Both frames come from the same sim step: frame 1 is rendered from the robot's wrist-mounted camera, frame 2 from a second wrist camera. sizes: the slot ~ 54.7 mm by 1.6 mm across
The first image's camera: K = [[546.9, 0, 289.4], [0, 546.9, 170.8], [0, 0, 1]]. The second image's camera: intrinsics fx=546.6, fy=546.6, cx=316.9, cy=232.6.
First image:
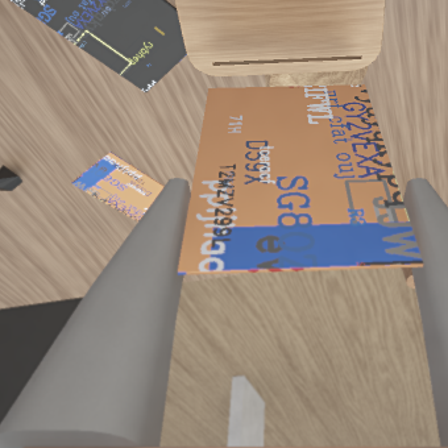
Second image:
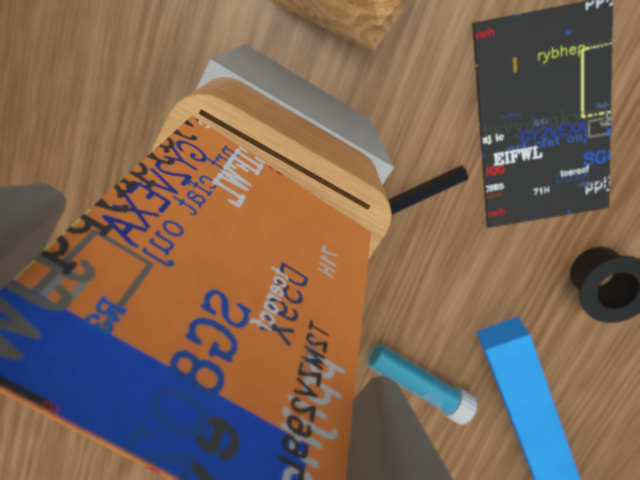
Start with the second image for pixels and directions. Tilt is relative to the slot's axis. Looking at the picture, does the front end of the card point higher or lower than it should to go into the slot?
higher
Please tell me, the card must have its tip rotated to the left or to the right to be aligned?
To the left.
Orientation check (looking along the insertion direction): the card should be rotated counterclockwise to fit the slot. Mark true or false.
True
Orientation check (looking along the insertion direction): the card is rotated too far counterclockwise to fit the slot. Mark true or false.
False
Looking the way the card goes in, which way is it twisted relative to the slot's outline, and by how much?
Clockwise, 3.1°
